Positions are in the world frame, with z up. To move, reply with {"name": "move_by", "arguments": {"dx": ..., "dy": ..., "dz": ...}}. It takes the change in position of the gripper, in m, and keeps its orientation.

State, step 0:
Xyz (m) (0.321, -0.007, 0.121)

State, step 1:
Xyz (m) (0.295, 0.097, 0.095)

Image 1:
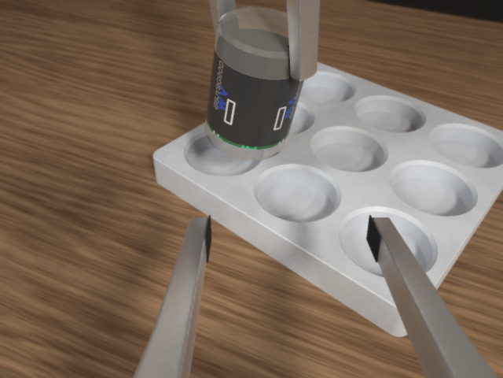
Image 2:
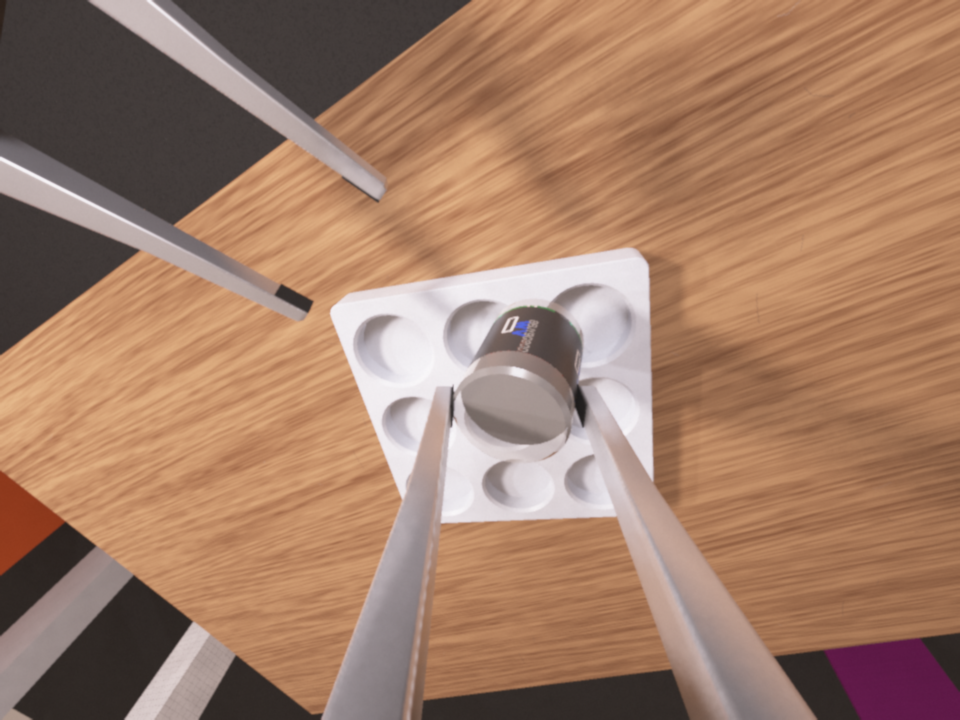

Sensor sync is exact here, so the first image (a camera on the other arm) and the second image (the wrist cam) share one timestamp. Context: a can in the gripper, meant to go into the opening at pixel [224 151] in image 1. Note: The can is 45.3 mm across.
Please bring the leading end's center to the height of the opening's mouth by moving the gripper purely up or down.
{"name": "move_by", "arguments": {"dx": 0.000, "dy": 0.000, "dz": -0.030}}
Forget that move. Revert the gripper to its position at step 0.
{"name": "move_by", "arguments": {"dx": 0.026, "dy": -0.104, "dz": 0.026}}
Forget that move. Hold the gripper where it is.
{"name": "move_by", "arguments": {"dx": 0.000, "dy": 0.000, "dz": 0.000}}
